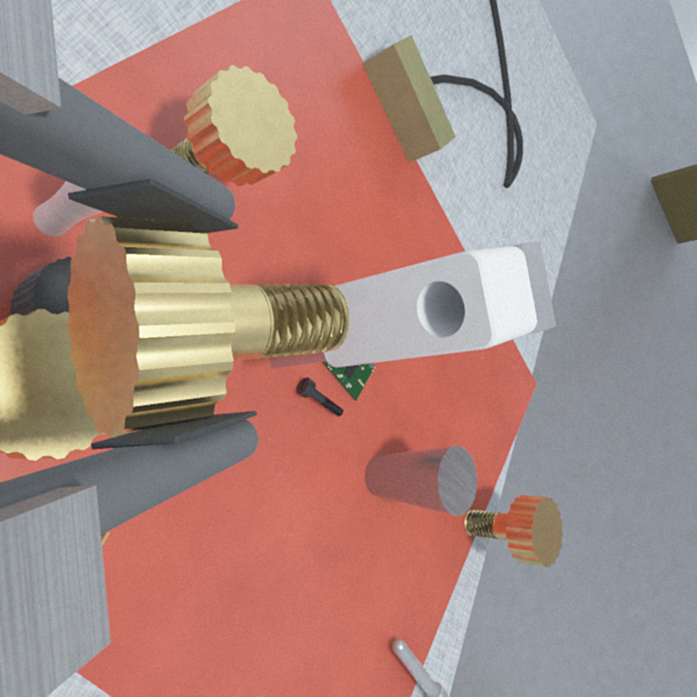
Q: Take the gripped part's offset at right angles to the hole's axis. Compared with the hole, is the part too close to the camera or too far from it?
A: Too far

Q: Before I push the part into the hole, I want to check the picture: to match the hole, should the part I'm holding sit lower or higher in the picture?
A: lower

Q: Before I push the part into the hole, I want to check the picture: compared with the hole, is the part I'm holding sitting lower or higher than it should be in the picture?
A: higher

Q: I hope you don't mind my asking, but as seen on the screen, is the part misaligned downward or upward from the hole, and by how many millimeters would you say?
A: Upward, 4.9 mm

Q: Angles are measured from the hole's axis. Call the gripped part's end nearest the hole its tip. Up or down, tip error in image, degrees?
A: Down 7°

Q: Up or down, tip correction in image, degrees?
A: Up 7°

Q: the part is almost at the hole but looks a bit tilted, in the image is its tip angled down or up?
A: its tip is angled down.

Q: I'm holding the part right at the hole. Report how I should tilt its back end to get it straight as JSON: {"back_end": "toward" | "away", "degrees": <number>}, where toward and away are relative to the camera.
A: {"back_end": "toward", "degrees": 6}

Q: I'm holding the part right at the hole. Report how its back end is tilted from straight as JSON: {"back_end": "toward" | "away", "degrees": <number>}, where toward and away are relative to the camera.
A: {"back_end": "away", "degrees": 6}
